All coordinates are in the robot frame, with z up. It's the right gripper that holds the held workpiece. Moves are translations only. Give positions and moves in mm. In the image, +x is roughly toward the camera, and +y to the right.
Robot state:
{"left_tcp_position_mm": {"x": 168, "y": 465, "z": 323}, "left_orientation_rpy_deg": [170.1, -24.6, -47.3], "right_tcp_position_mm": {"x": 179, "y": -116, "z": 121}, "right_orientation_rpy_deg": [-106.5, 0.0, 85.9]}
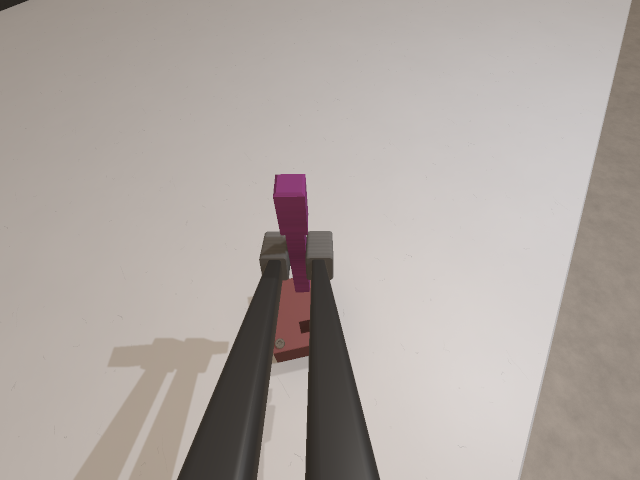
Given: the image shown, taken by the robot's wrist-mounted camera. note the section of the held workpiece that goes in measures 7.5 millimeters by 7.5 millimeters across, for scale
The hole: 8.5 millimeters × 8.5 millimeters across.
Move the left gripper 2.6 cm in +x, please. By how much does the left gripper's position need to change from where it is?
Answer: {"x": 26, "y": 0, "z": 0}

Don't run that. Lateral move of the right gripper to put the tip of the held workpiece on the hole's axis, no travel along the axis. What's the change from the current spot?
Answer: {"x": -1, "y": -2, "z": 0}

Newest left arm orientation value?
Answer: [170.1, -24.6, -47.3]
